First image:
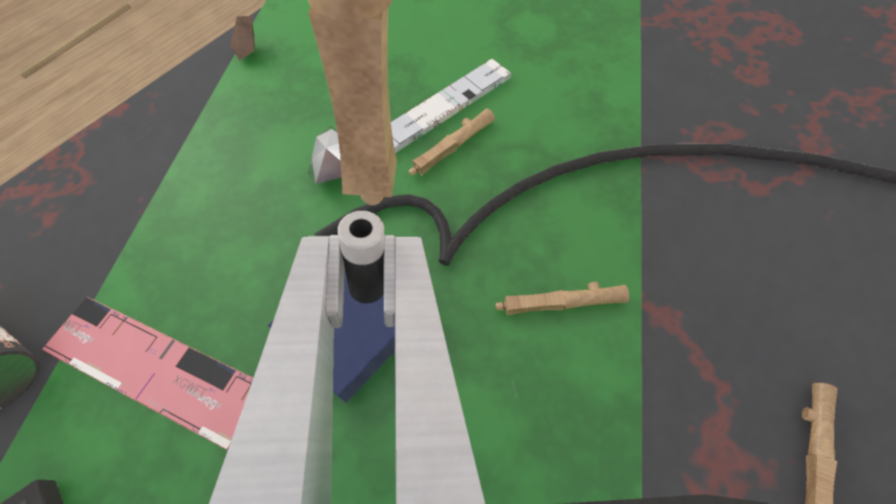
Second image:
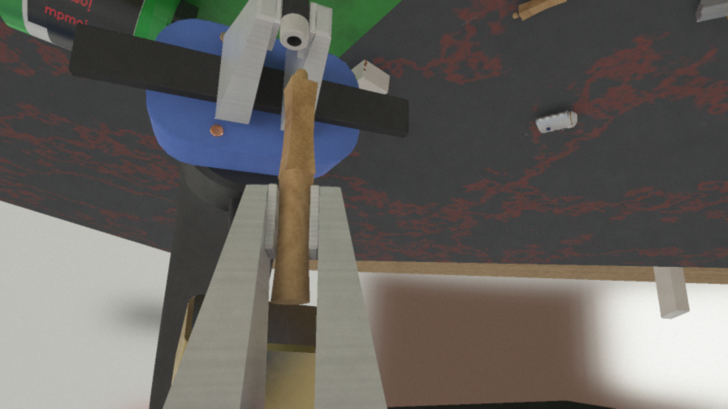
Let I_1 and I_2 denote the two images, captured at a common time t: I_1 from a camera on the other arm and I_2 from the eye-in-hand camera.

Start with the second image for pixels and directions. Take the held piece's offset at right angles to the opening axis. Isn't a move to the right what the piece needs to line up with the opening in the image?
No

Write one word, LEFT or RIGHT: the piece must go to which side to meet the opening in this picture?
LEFT

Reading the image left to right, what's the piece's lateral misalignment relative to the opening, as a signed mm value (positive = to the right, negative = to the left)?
+2.3 mm

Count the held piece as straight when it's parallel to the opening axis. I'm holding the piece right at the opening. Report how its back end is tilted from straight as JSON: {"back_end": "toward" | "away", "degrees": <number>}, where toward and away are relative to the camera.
{"back_end": "toward", "degrees": 3}

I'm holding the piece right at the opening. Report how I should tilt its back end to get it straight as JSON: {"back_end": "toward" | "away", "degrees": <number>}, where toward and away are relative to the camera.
{"back_end": "away", "degrees": 3}

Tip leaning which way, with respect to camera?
Away from the camera.

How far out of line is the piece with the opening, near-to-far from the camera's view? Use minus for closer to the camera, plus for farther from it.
+1.0 mm

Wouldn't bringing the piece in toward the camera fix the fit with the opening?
Yes

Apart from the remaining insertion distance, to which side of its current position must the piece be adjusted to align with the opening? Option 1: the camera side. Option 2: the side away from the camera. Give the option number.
1
